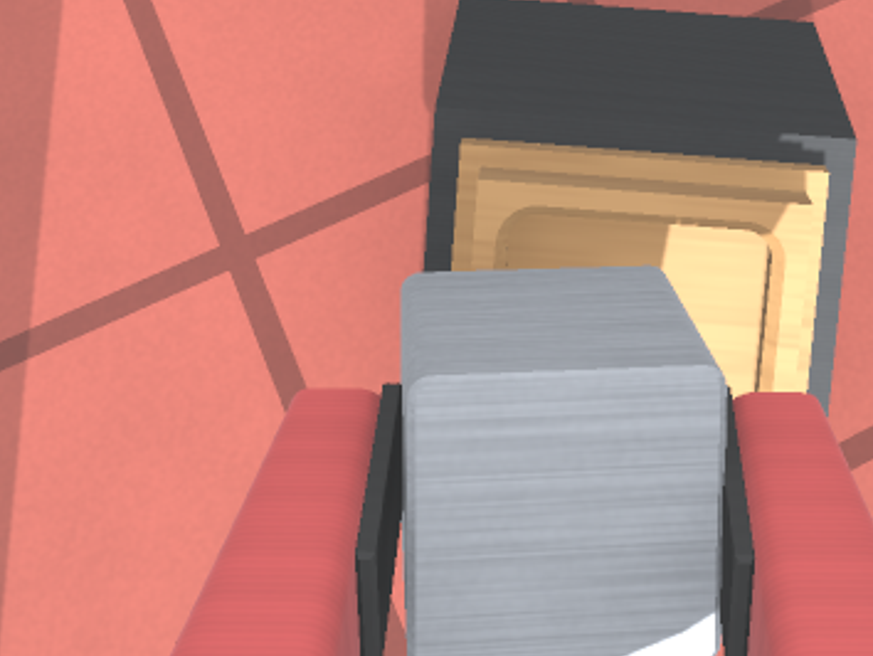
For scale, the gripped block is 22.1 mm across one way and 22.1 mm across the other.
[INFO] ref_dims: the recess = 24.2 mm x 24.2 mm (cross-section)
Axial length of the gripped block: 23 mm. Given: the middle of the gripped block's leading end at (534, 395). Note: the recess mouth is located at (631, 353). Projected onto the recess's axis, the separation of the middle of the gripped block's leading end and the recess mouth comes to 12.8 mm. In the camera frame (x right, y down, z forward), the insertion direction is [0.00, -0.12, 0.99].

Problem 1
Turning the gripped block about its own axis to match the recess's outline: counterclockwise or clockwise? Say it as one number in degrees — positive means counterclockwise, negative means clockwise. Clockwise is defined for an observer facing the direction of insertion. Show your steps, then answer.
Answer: Across its leading end, its midline runs from (407, 400) to (657, 390)
Matched to the recess, that would run from (408, 391) to (657, 398)
So it's rolled about 4° counterclockwise
=> -4

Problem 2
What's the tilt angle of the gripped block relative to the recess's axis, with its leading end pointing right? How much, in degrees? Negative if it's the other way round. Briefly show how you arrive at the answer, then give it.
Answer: Leading end at (534, 395)
20 mm back along its center line: (563, 507)
If it were straight, that would be at (528, 509)
The difference has a component of 34.7 px right
At about 14.17 px/mm, that's 34.7 / 14.17 = 2.4 mm
Its rear end leans asin(2.4 / 20) = 7° that way, so its leading end points left
=> -7

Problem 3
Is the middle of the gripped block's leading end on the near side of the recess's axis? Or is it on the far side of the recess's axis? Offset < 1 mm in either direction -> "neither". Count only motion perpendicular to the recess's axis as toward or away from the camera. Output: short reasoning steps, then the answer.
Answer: Leading end at (534, 395), recess at (631, 353)
Gap along the axis ≈ 12.8 mm
Pushed straight in, it lands at (536, 338)
Its miss has a component of 18.4 px to the near side
Scale that way ≈ 10.52 px/mm
Offset = 18.4 / 10.52 = 1.7 mm
=> near side

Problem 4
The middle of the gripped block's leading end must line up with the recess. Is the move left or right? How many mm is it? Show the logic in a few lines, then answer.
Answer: Leading end at (534, 395), recess at (631, 353)
Gap along the axis ≈ 12.8 mm
Pushed straight in, it lands at (536, 338)
Its miss has a component of 94.4 px left
Scale that way ≈ 10.94 px/mm
Offset = 94.4 / 10.94 = 8.6 mm
=> 8.6 mm right

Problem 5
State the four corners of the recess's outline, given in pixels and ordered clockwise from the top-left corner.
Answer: (509, 215), (776, 235), (750, 489), (489, 469)

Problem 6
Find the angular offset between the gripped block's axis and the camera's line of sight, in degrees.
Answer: 23

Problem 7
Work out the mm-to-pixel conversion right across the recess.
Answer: 10.9

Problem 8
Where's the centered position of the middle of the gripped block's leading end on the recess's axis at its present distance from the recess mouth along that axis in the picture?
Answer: (638, 411)
